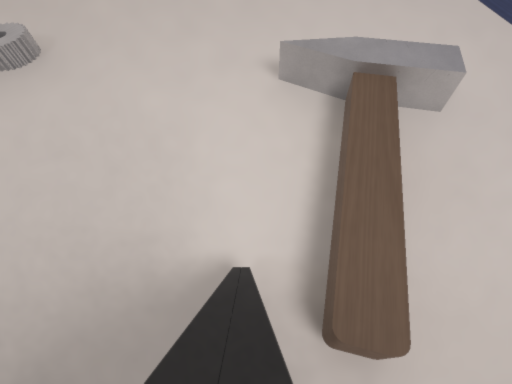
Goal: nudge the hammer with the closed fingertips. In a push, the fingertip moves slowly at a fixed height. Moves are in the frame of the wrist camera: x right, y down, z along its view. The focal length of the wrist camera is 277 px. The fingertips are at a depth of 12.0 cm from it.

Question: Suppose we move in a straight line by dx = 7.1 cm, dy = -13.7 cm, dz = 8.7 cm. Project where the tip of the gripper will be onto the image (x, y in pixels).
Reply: (342, 58)

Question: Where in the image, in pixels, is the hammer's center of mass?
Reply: (376, 79)

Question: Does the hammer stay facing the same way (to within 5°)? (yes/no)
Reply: no

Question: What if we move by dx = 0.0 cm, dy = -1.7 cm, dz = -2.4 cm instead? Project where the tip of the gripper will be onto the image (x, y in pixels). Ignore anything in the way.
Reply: (238, 250)

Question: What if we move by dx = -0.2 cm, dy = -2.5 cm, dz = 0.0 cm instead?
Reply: (237, 220)
